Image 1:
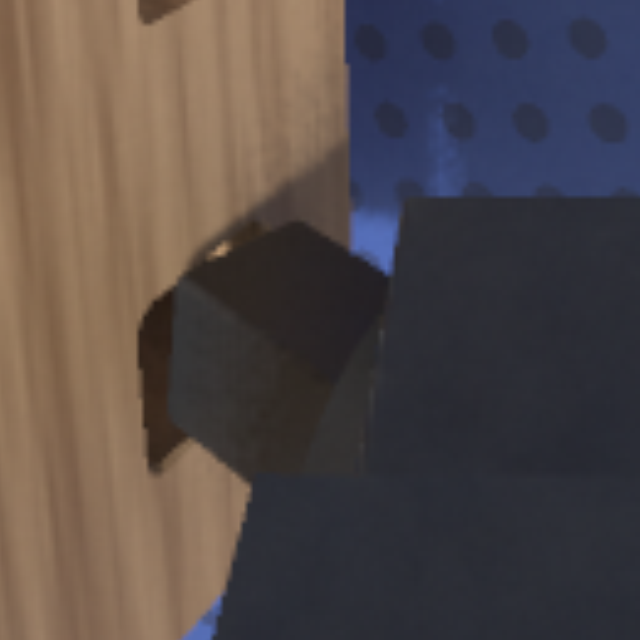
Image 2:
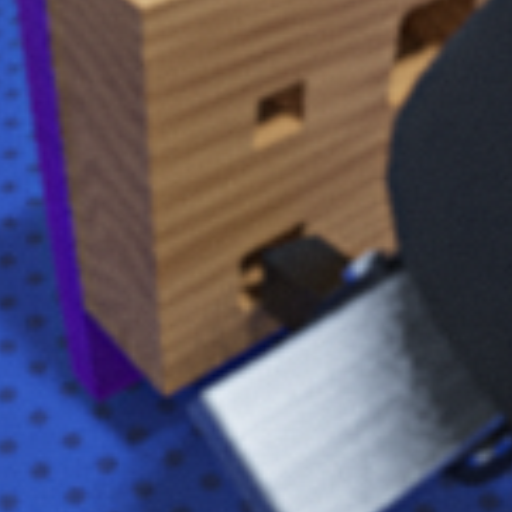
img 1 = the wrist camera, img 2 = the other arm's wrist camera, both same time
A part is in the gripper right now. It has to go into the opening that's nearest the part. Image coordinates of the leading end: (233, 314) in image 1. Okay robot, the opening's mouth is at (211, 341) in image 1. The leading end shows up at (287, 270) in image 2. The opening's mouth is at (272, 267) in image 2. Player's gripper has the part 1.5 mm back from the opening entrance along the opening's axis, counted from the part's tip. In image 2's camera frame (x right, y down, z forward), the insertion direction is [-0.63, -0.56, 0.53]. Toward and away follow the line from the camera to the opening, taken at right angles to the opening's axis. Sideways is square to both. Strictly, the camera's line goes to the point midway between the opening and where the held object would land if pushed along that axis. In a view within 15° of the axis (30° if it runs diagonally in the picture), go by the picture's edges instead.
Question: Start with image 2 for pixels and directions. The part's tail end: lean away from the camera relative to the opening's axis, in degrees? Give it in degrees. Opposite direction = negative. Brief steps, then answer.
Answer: Leading end at (287, 270)
10 mm back along its center line: (322, 296)
If it were straight, that would be at (324, 303)
The difference has a component of 4.6 px closer to the camera
At about 2.67 px/mm, that's 4.6 / 2.67 = 1.7 mm
Its tail end leans asin(1.7 / 10) = 10° that way, so its leading end points farther from the camera
Answer: -10
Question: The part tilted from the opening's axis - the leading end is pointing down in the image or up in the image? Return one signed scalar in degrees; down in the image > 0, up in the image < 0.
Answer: 4
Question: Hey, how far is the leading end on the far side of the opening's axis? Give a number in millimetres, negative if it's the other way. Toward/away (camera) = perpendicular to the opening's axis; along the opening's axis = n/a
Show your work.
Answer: Image 2: leading end at (287, 270), opening at (272, 267)
Image 1: leading end at (233, 314), opening at (211, 341)
Let g be the gap along the axis, d the offset away from image 2's camera, and s the offset downward in image 2
s ≈ -1.4 mm
In image 2 it looks 2.5 mm out along the axis: 0.85 g + 0.52 d = 2.5
In image 1 it looks -2.4 mm across the axis (down is positive): -0.99 d + 0.17 s = -2.4
Solving: g = 1.6 mm, d = 2.2 mm
Answer: 2.2
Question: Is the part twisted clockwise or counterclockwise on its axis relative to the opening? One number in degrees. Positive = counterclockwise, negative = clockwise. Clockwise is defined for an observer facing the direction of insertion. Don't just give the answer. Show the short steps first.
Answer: Across its leading end, its midline runs from (260, 281) to (313, 260)
Matched to the opening, that would run from (261, 284) to (313, 257)
So it's rolled about 7° clockwise
Answer: -7
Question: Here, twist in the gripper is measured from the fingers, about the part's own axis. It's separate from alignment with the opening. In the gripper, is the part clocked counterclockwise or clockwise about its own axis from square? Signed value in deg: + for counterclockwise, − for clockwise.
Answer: -7
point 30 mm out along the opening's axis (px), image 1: (536, 483)
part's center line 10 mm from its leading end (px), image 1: (317, 374)
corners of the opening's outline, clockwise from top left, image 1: (140, 318), (265, 215), (273, 361), (153, 478)
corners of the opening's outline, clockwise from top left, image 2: (241, 256), (305, 221), (301, 277), (240, 311)
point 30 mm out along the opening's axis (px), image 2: (386, 370)
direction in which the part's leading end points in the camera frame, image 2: [-0.60, -0.44, 0.67]
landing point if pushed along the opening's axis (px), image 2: (282, 266)
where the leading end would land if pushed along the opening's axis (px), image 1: (219, 308)
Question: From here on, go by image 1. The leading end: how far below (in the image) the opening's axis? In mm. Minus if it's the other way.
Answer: -2.5
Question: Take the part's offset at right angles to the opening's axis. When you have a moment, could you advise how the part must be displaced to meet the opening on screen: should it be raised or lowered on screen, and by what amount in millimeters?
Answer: Lowered, 2.5 mm
